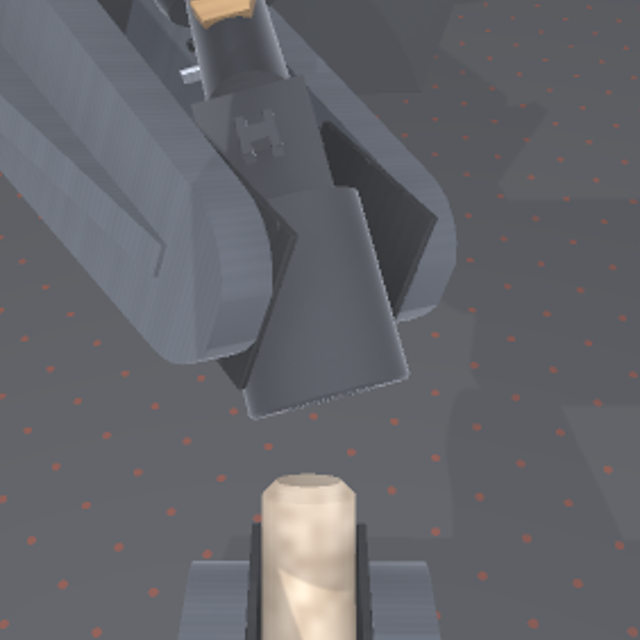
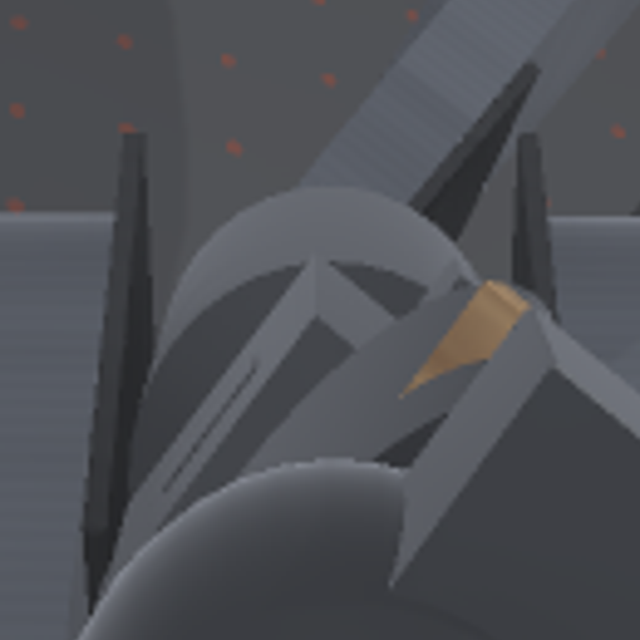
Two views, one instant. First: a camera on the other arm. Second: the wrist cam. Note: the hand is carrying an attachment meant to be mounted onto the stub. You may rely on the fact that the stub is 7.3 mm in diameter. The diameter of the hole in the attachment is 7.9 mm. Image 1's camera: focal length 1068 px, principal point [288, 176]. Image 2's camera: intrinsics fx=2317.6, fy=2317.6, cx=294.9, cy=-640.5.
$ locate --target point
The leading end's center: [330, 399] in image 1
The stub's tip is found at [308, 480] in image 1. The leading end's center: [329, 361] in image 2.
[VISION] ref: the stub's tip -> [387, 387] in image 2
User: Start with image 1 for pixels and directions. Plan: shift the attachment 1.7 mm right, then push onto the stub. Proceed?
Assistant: Not yet. That move goes the wrong way. Tilt the attachment's rear end 15 degrees right and 8 degrees toward the camera, pivoting on its leading end. Move the attachment 1.7 mm left. Then guide it straight on.
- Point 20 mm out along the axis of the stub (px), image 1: [308, 228]
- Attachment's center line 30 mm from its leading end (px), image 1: [239, 57]
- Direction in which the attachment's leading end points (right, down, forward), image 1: [0.25, 0.94, -0.22]
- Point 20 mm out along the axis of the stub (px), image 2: [331, 362]
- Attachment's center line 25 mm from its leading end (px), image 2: [334, 567]
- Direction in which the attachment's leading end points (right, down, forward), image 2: [0.01, 0.19, 0.98]
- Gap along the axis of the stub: 6.3 mm
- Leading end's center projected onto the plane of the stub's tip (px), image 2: [347, 369]
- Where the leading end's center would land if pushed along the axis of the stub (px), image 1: [330, 479]
